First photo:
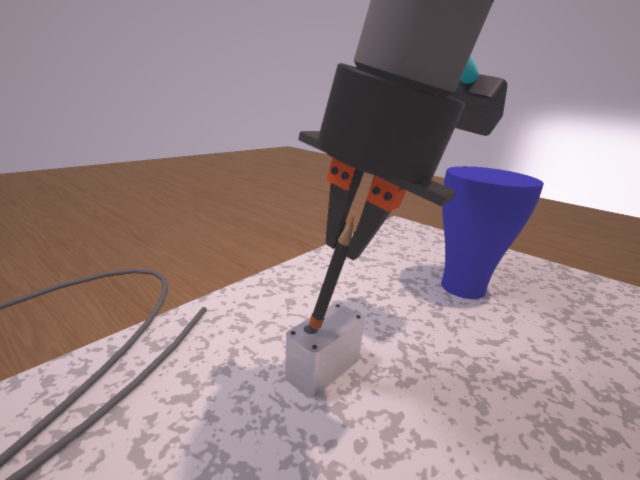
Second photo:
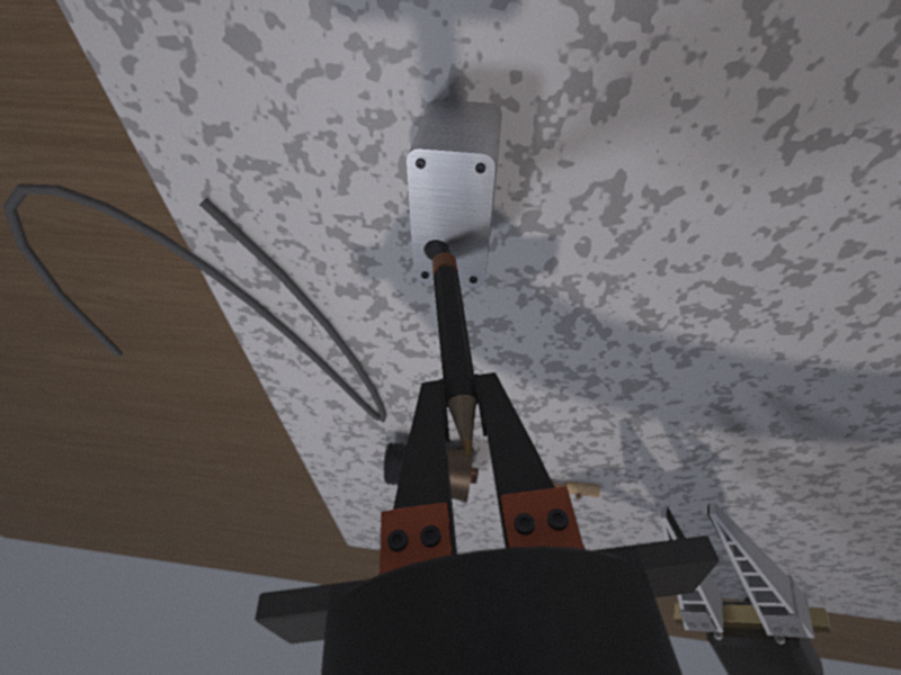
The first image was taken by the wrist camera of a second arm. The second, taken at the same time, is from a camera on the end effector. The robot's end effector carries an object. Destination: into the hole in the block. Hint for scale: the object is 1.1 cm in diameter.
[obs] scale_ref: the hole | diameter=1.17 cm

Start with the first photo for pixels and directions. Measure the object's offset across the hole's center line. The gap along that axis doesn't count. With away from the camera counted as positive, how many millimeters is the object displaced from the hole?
-2.7 mm
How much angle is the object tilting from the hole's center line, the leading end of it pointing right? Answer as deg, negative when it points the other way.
-12
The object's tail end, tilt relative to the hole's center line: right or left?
right
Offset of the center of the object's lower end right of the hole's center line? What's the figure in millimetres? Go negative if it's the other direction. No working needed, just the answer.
3.0
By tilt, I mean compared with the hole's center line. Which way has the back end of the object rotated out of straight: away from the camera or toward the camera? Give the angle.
Toward the camera, 5°
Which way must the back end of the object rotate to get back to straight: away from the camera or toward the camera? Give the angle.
Away from the camera, 5°
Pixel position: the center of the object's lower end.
(315, 324)
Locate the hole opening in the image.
(311, 329)
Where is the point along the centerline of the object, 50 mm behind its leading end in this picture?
(333, 274)
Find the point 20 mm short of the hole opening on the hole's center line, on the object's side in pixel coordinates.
(312, 308)
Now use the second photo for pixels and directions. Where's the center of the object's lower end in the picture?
(444, 261)
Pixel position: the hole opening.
(437, 251)
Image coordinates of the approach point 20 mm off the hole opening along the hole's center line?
(430, 280)
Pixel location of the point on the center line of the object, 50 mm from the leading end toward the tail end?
(454, 342)
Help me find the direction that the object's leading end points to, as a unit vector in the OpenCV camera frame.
[-0.08, -0.70, 0.70]
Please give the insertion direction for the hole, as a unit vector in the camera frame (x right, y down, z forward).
[0.13, -0.74, 0.66]
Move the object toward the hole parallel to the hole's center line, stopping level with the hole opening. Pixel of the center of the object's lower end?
(446, 252)
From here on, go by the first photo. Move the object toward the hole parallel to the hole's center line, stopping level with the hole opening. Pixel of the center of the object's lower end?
(314, 331)
